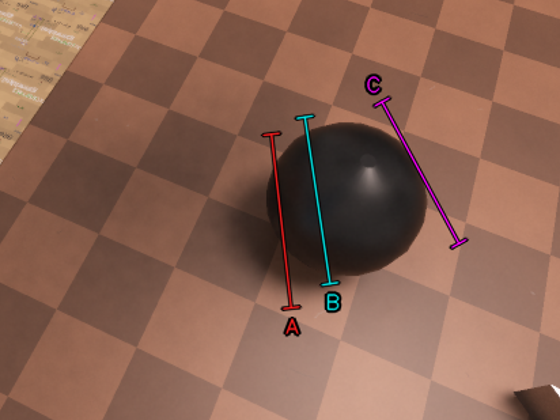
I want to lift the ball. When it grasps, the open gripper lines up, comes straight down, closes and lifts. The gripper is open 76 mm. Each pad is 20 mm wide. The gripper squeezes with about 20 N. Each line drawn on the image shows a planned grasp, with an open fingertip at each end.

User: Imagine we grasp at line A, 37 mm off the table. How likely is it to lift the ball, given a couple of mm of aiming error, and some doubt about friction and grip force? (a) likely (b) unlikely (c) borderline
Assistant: b
